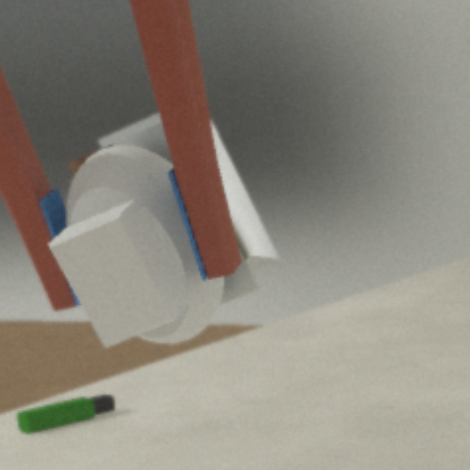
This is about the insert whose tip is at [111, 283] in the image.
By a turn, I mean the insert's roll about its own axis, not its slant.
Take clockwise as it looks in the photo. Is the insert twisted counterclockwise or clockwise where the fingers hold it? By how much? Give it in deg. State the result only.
Counterclockwise, 10°
